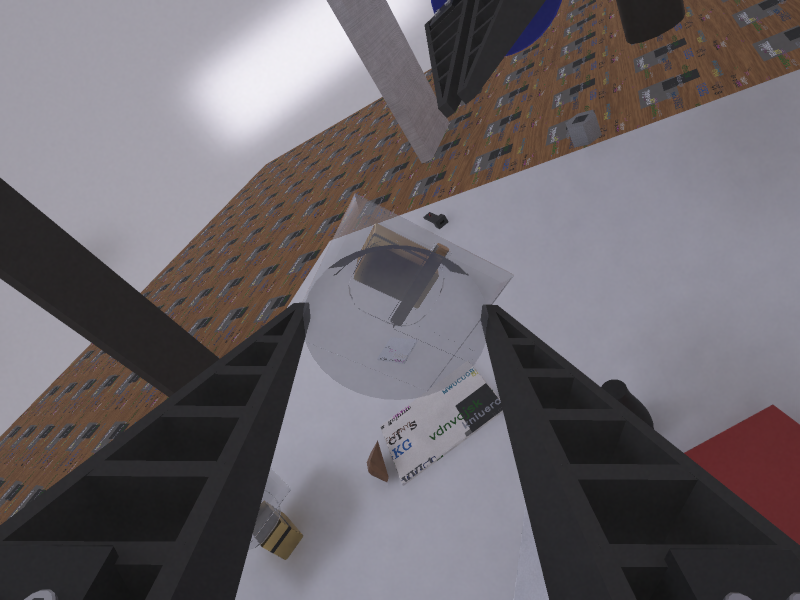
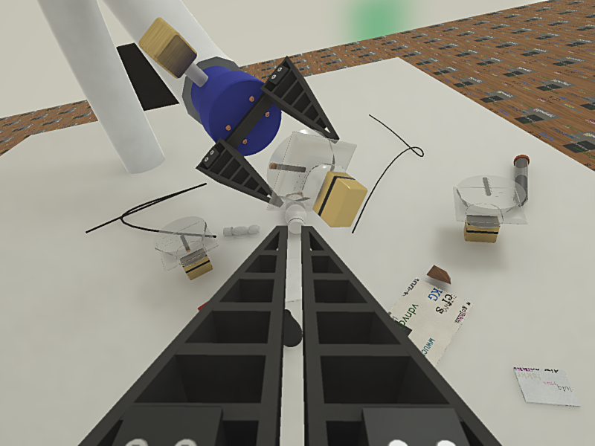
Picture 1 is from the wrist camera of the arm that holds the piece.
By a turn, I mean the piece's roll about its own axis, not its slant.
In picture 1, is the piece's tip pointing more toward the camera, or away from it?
away

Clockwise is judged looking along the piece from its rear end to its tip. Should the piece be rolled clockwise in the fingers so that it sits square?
no

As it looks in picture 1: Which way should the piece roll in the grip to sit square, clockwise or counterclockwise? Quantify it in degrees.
counterclockwise, 27.2°

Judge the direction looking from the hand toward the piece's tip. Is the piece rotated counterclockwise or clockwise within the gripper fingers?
clockwise

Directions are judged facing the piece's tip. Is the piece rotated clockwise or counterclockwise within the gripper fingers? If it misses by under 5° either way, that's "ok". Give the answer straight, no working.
counterclockwise
